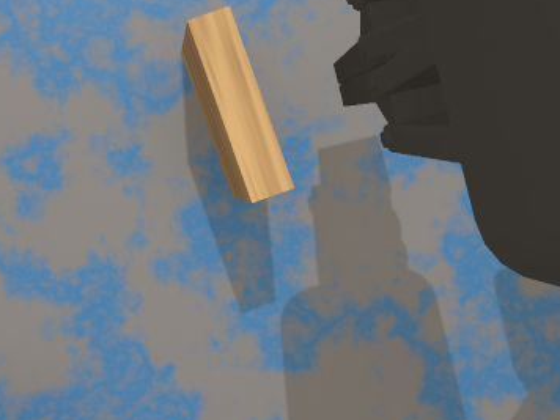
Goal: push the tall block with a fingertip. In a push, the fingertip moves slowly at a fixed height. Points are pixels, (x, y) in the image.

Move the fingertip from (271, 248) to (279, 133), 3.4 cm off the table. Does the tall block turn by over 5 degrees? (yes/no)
yes
